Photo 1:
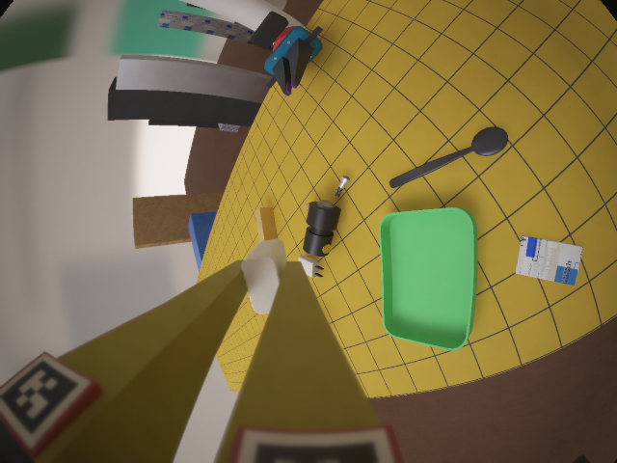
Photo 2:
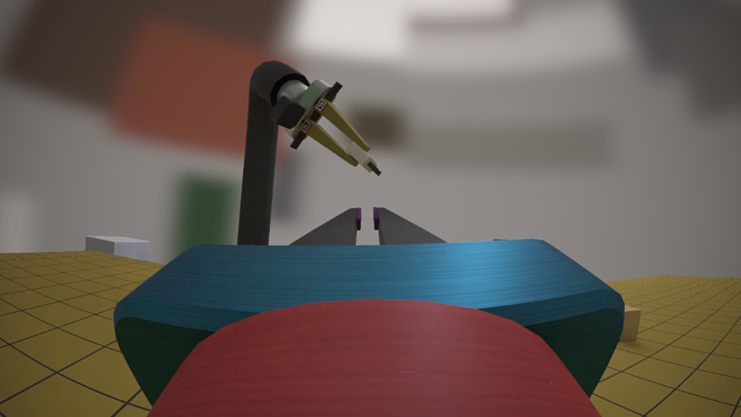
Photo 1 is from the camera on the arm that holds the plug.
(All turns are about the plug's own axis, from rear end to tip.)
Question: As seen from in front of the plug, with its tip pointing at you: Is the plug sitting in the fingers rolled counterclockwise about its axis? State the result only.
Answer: No

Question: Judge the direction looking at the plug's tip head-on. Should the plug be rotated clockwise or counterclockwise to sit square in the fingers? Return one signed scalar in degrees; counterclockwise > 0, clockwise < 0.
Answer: +12

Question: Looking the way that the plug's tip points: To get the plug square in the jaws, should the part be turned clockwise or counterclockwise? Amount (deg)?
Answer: 12 degrees clockwise
